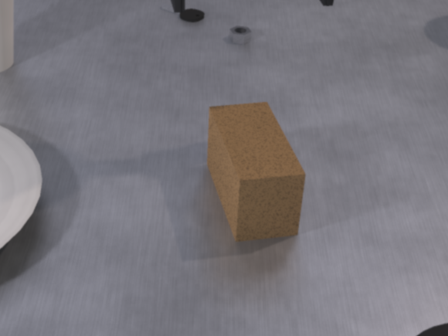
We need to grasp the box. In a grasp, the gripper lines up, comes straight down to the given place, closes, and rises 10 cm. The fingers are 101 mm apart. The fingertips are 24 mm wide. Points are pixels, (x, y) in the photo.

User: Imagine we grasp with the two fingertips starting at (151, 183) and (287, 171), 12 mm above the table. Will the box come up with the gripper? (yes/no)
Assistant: yes
